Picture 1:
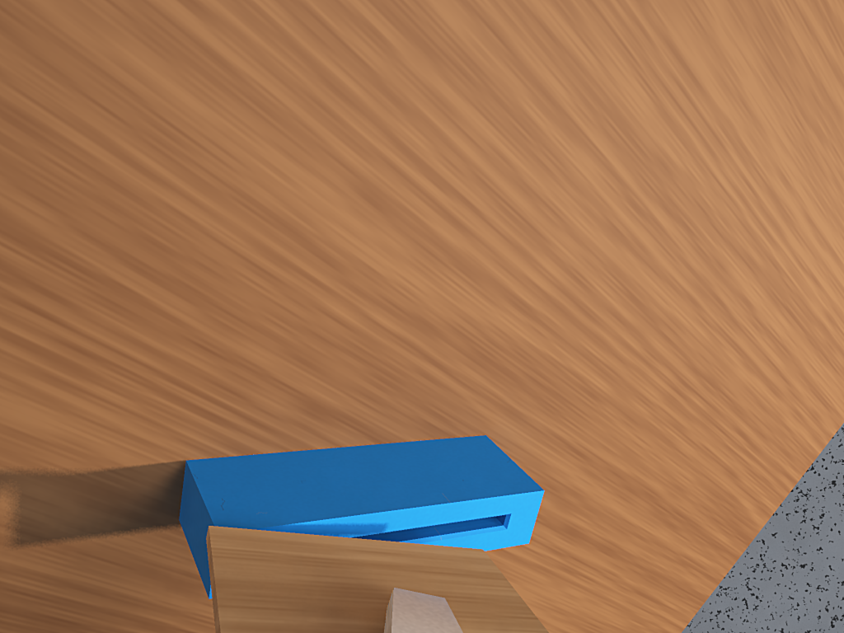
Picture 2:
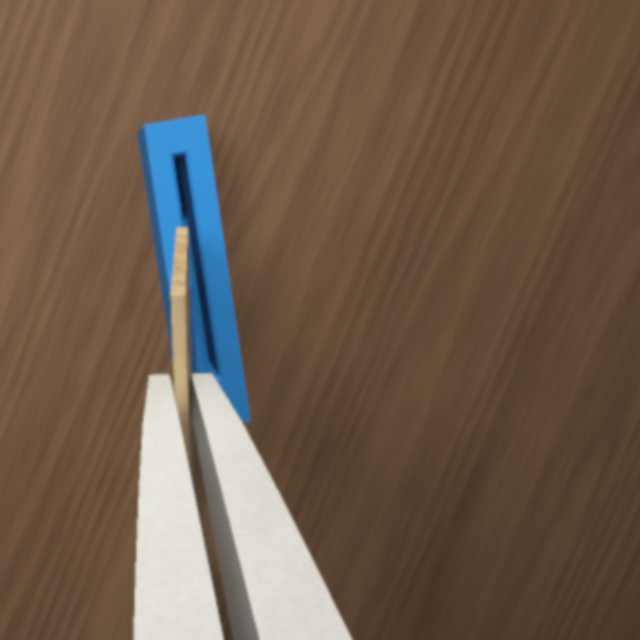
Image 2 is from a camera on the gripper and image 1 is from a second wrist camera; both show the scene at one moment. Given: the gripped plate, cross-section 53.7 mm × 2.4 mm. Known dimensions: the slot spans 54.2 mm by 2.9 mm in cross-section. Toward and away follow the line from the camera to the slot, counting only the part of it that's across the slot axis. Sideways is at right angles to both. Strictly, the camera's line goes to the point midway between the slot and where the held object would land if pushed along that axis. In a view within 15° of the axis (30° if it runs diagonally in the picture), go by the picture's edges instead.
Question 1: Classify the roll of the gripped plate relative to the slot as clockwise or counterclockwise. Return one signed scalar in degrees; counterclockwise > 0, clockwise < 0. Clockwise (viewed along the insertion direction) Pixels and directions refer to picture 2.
-6
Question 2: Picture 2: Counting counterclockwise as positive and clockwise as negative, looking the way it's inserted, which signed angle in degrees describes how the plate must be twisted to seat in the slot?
6°
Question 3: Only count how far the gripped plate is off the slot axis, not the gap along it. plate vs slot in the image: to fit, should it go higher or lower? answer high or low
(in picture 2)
high
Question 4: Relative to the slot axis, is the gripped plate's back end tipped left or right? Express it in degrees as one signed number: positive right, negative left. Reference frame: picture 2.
-8
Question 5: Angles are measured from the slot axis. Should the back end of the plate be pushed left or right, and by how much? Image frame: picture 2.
Right, 8°
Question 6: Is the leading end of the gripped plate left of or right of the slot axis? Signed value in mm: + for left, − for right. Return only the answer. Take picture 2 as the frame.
3.4
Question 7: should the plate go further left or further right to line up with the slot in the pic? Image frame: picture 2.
further right
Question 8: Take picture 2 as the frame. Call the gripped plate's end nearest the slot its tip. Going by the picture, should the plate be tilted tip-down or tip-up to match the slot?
tip-down
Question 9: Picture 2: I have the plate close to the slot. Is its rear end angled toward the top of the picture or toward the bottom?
Bottom
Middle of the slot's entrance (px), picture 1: [400, 538]
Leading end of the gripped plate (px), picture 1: [352, 543]
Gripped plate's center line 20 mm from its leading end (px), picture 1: [379, 599]
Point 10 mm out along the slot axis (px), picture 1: [423, 569]
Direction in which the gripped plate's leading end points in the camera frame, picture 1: [-0.30, -0.20, 0.93]
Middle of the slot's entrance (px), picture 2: [196, 267]
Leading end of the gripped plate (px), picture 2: [185, 338]
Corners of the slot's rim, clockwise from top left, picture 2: [173, 156], [185, 154], [219, 377], [207, 378]
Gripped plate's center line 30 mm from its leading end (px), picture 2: [183, 412]
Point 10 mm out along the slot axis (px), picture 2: [203, 273]
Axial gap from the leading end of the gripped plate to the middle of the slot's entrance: 6.5 mm
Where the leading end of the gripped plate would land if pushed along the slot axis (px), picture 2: [181, 331]
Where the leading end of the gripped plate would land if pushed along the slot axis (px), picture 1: [339, 523]
